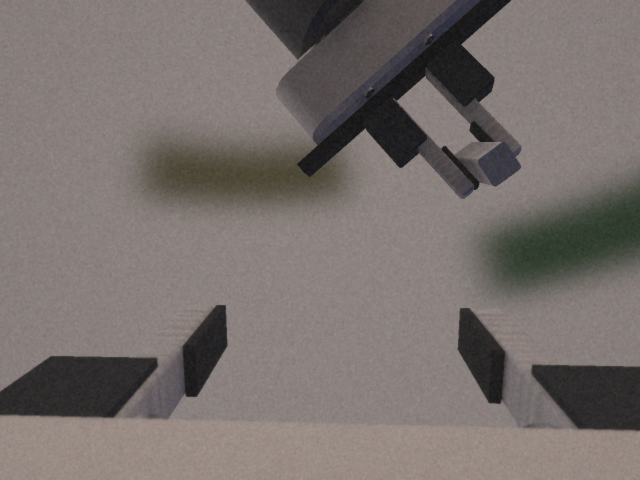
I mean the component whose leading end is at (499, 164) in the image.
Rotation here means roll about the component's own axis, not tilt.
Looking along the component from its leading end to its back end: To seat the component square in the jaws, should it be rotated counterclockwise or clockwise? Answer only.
Counterclockwise
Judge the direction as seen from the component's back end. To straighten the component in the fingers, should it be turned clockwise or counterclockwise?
Clockwise
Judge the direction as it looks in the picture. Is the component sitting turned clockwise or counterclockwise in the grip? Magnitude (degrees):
Clockwise, 4°
